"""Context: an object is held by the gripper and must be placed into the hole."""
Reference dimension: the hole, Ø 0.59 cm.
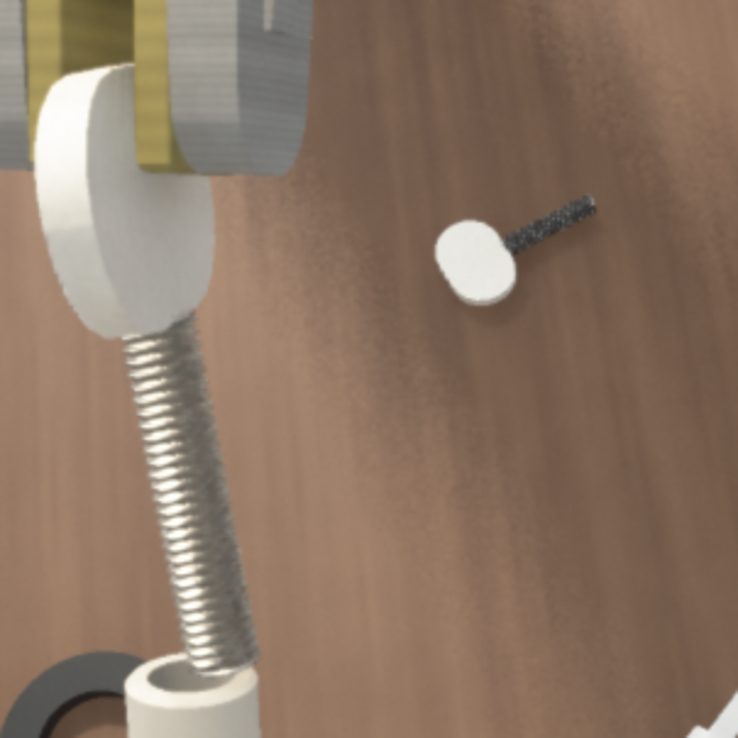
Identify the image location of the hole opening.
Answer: (191, 675)

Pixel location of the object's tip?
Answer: (224, 662)

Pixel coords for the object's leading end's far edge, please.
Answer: (223, 649)

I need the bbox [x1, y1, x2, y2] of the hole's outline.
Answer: [146, 658, 235, 693]

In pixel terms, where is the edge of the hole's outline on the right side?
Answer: (235, 672)

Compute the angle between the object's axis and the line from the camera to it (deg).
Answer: 68.0 degrees

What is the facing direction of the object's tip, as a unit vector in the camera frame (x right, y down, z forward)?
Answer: [0.15, 0.94, 0.32]

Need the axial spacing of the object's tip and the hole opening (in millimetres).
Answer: 1.1 mm

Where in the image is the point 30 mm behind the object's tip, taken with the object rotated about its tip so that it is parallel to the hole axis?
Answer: (201, 196)

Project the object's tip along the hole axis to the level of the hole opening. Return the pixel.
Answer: (225, 678)

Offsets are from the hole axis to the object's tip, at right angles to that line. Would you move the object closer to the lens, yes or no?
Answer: No

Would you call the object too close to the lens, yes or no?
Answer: Yes
